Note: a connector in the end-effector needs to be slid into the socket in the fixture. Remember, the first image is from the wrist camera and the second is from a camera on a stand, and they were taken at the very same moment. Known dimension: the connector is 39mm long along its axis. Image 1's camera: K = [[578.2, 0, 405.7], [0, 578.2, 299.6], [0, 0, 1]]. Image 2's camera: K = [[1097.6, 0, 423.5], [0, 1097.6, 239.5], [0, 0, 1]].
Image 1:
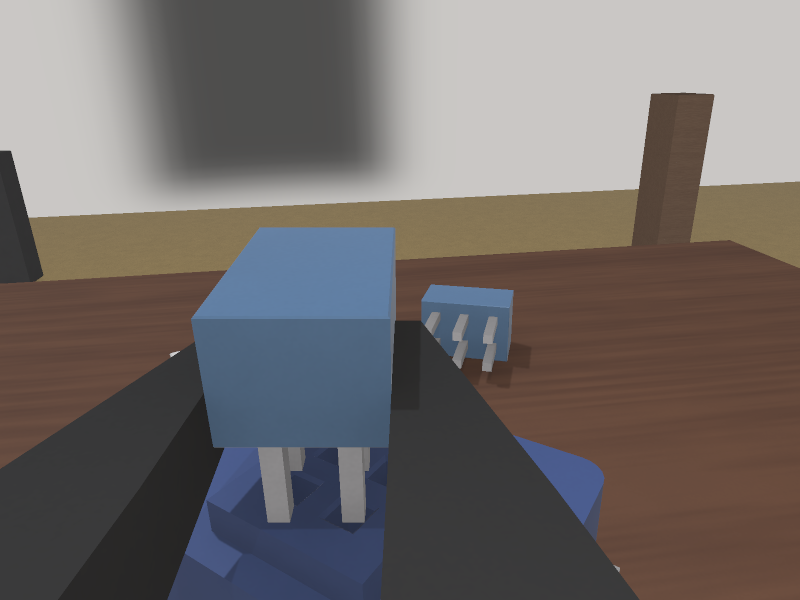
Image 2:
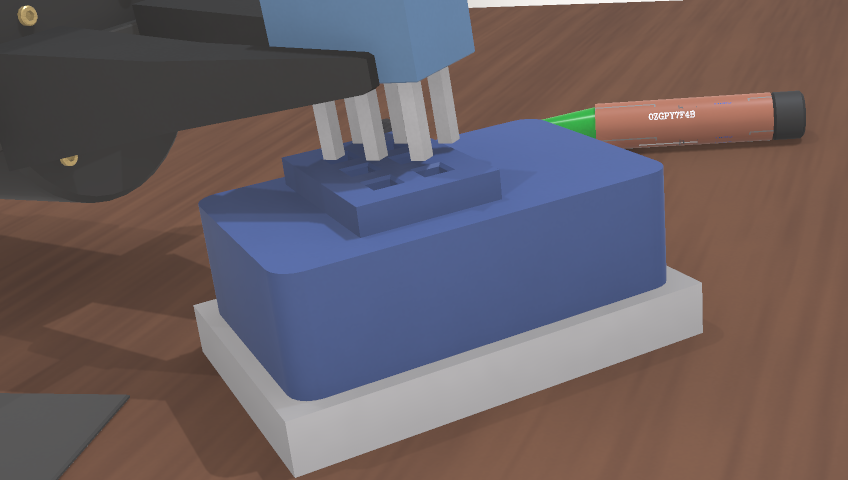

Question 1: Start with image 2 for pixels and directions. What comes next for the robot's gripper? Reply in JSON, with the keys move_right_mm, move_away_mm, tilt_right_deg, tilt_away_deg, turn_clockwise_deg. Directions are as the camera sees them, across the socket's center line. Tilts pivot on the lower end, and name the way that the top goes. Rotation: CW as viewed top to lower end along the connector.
{"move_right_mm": -1.9, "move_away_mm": -6.6, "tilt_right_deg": 3, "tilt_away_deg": -1, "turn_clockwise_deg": 33}
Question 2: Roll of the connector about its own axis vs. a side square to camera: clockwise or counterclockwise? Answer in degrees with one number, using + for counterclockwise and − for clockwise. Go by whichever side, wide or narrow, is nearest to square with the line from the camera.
-35
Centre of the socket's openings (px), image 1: (363, 461)
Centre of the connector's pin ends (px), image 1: (326, 464)
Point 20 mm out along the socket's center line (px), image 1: (358, 366)
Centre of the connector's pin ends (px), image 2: (391, 149)
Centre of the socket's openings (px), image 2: (384, 163)
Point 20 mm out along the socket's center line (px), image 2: (373, 75)
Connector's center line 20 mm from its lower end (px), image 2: (375, 63)
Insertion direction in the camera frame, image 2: [0.11, 0.93, 0.36]
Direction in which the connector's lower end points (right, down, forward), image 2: [0.17, 0.92, 0.35]
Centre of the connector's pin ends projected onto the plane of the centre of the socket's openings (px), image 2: (391, 153)
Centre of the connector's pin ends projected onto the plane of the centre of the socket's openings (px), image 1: (327, 469)
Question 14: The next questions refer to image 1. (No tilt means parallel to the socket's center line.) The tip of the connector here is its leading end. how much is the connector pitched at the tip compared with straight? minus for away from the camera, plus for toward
-3°
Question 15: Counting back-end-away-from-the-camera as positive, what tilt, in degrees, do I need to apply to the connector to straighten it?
3 degrees
